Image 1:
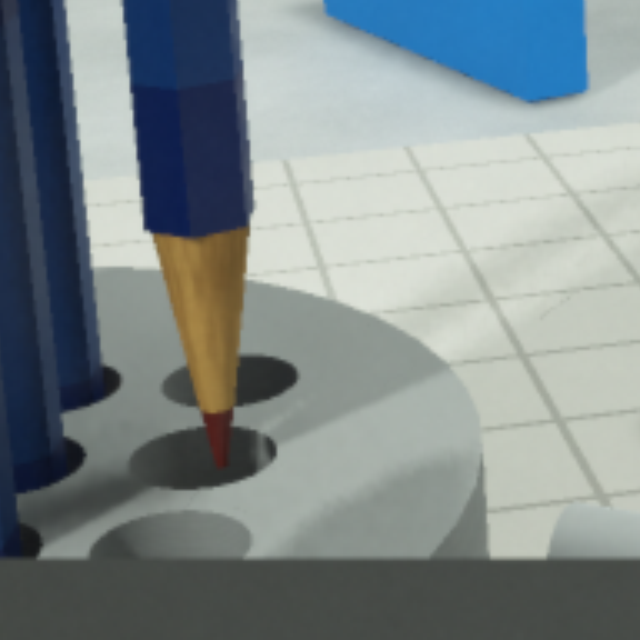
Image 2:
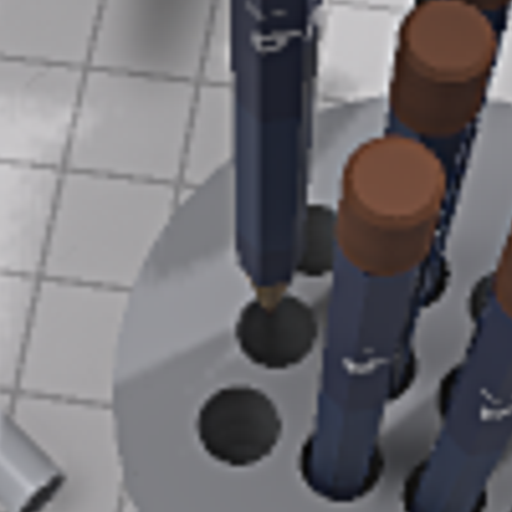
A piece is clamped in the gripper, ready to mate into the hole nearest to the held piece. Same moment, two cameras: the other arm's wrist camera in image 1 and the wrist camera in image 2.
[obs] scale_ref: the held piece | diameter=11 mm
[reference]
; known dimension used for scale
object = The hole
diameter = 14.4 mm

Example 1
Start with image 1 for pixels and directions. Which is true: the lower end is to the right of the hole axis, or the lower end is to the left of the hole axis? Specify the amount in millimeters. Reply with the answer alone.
2 mm right

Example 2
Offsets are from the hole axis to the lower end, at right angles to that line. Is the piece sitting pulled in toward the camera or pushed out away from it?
Pulled in toward the camera, 3 mm.

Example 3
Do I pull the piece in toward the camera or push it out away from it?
Push it out away from the camera, 3 mm.
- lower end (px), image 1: (222, 465)
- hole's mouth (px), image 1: (202, 456)
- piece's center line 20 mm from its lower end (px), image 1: (204, 266)
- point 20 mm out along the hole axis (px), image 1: (184, 260)
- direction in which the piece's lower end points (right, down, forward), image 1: [0.06, 0.97, 0.23]
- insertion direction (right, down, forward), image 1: [0.06, 0.97, 0.23]
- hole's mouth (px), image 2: (276, 330)
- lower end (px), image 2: (269, 313)
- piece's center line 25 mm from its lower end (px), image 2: (270, 257)
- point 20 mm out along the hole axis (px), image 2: (277, 287)
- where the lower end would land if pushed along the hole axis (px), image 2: (269, 313)
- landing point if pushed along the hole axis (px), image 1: (222, 467)

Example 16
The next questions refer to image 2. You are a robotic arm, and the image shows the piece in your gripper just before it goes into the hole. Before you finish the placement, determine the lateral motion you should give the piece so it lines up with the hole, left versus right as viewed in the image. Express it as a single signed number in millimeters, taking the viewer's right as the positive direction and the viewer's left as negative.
+1 mm
